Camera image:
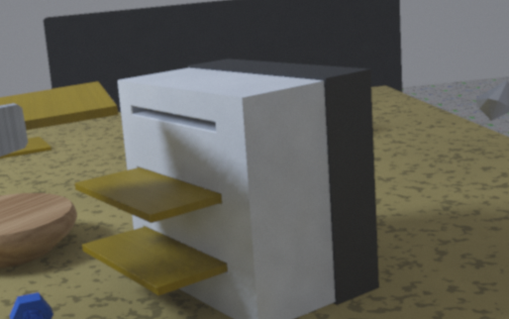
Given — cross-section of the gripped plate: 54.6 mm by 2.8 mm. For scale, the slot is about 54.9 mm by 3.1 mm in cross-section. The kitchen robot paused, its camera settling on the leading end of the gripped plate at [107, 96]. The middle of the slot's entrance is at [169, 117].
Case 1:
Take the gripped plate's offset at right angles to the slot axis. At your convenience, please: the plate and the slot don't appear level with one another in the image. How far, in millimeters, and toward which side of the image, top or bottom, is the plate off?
Toward the top, 11 mm
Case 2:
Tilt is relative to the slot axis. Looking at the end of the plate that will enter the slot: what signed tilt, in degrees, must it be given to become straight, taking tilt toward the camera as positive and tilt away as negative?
-21°
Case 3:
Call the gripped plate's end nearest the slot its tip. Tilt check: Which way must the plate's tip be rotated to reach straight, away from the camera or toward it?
The tip must be rotated 21° away from the camera.
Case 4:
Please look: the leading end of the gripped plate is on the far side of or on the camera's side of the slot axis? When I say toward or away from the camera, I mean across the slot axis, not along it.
Camera's side
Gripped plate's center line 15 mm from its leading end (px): [61, 104]
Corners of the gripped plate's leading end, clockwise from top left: [98, 81], [117, 105], [118, 114], [99, 89]
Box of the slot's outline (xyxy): [130, 106, 215, 131]
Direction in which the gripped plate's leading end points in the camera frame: [0.97, -0.17, 0.16]
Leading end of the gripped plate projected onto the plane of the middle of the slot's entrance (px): [176, 83]
